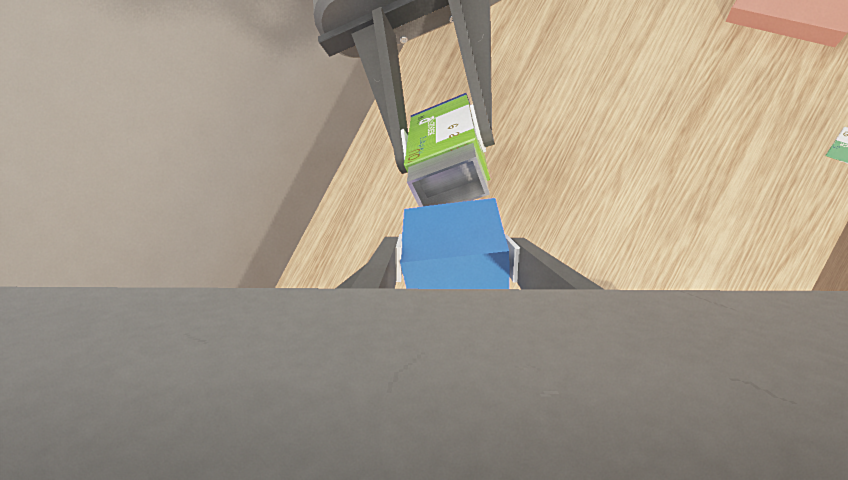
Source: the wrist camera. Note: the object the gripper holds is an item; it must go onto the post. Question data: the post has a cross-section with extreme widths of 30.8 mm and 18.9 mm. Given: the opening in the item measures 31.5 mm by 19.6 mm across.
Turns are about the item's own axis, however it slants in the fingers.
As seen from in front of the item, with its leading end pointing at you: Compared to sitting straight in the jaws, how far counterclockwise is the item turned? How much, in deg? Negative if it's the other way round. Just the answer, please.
-9

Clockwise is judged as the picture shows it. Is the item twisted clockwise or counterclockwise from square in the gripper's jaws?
Counterclockwise
